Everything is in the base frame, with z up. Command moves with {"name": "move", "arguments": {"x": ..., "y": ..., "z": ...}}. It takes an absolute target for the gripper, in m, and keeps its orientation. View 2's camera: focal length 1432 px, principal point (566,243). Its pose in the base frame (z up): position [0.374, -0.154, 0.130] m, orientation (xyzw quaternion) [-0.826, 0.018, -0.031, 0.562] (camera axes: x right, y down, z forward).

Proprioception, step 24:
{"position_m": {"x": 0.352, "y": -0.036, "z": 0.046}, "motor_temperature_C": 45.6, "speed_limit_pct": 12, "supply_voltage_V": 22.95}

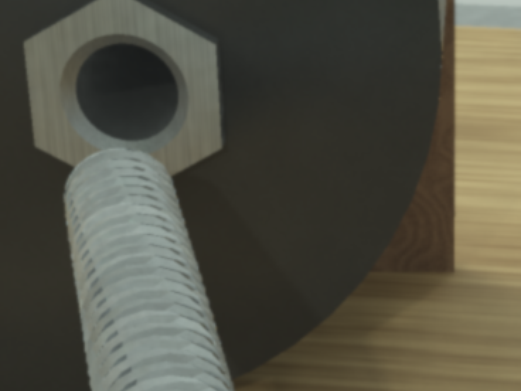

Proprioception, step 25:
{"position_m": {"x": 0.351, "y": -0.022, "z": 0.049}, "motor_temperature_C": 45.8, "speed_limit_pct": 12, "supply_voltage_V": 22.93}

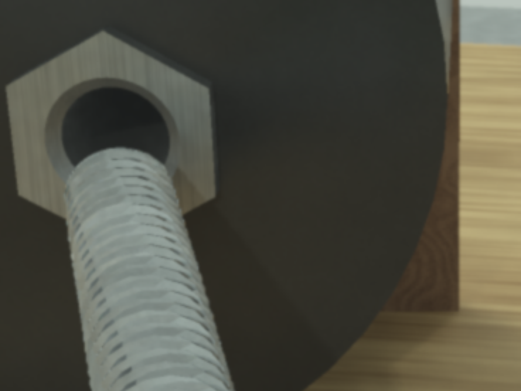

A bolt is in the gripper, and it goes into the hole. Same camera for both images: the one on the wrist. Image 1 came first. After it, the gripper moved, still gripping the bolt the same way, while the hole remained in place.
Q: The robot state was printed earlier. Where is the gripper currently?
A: {"x": 0.351, "y": -0.022, "z": 0.049}
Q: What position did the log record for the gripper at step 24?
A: {"x": 0.352, "y": -0.036, "z": 0.046}
